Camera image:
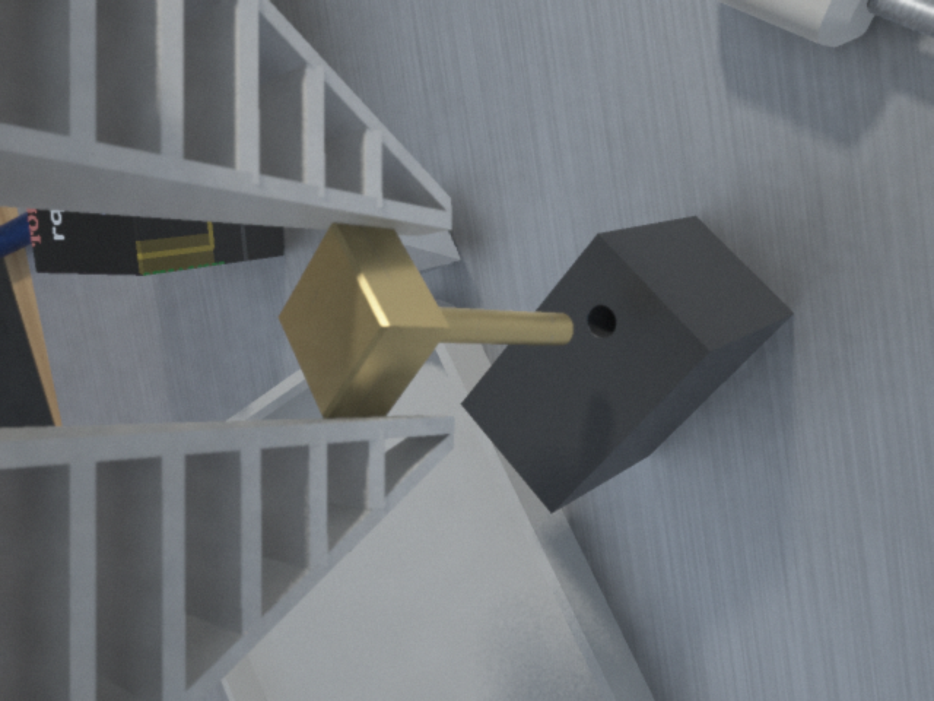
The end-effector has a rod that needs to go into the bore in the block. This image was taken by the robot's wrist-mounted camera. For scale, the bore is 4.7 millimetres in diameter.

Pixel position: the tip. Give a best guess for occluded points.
(561, 329)

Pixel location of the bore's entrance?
(601, 321)

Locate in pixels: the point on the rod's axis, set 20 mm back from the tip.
(447, 325)

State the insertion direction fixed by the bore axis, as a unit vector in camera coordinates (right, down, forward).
[0.60, -0.18, 0.78]

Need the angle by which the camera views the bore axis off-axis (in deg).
31

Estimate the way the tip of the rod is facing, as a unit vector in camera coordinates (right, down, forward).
[0.76, 0.01, 0.65]

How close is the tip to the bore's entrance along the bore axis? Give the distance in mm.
10.7 mm

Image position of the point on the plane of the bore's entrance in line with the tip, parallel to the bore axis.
(599, 317)

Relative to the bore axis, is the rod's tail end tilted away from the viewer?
yes

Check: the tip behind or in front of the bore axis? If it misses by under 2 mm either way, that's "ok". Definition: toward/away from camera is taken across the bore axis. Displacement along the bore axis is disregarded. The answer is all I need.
ok

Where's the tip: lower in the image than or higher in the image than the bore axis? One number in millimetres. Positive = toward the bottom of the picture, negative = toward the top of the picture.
-0.7

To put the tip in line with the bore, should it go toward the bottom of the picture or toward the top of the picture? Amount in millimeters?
0.7 mm down

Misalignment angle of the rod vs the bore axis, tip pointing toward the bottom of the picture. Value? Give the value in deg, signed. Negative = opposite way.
14

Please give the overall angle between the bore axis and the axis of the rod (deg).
16
